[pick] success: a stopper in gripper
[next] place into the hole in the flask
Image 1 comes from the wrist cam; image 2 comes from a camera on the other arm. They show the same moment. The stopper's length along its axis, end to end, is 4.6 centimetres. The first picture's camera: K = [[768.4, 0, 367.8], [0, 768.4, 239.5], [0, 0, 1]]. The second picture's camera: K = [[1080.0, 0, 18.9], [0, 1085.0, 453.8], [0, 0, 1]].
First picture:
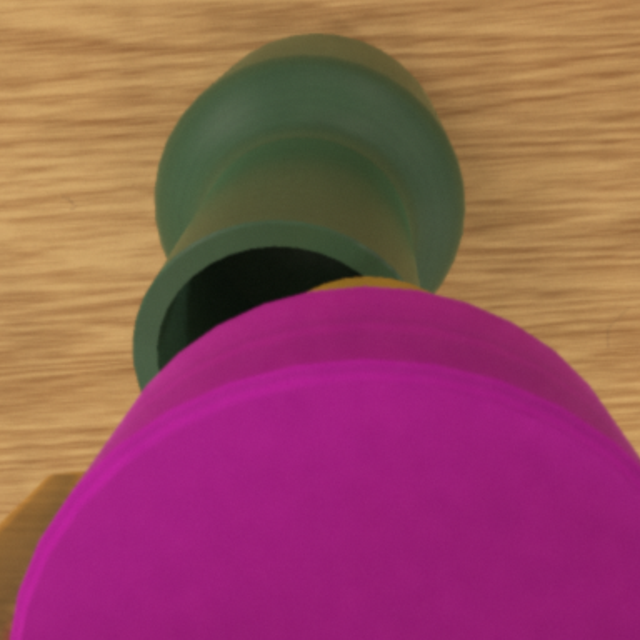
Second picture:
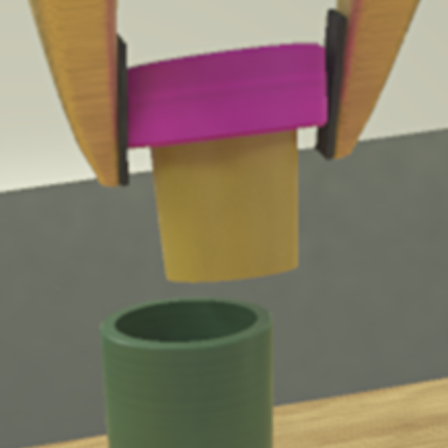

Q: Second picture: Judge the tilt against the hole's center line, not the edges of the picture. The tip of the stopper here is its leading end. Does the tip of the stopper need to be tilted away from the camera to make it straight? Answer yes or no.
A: yes
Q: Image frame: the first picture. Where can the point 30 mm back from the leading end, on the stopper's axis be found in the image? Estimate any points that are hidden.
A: (368, 547)
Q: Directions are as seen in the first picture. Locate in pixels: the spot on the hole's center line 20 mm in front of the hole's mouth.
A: (263, 453)
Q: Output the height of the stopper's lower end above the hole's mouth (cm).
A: 1.0 cm
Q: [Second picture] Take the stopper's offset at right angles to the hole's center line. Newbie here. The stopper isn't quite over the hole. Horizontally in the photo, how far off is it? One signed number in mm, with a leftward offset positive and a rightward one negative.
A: -11 mm
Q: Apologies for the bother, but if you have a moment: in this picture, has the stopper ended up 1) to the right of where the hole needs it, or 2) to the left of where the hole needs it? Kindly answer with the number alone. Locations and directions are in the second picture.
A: 1
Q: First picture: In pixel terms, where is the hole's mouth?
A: (281, 362)
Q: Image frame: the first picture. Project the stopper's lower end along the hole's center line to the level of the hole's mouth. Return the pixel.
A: (367, 355)
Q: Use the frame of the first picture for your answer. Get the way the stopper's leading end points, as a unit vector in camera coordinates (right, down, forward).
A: [0.00, -0.22, 0.98]
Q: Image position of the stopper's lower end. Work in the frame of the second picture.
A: (231, 271)
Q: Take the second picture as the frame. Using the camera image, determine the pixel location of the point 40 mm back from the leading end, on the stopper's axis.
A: (219, 88)
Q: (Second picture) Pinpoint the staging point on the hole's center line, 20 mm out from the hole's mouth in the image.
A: (182, 234)
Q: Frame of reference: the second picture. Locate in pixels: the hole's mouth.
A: (185, 320)
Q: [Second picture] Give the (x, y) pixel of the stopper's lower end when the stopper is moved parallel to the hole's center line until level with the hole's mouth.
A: (232, 313)
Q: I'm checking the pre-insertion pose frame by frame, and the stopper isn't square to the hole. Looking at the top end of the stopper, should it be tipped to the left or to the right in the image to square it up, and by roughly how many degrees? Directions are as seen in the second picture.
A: To the right, about 3°
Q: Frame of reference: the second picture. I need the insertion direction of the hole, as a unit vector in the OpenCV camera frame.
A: [0.09, 0.91, 0.40]
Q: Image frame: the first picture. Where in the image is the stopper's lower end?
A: (368, 395)
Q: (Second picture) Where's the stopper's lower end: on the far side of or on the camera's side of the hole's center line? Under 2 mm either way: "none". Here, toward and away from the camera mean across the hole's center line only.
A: Far side
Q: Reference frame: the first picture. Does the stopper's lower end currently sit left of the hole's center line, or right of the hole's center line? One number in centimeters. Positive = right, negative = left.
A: 1.1
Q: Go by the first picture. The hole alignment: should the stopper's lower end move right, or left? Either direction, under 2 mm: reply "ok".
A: Left
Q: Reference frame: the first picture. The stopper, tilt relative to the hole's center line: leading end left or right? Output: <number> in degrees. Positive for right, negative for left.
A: 1
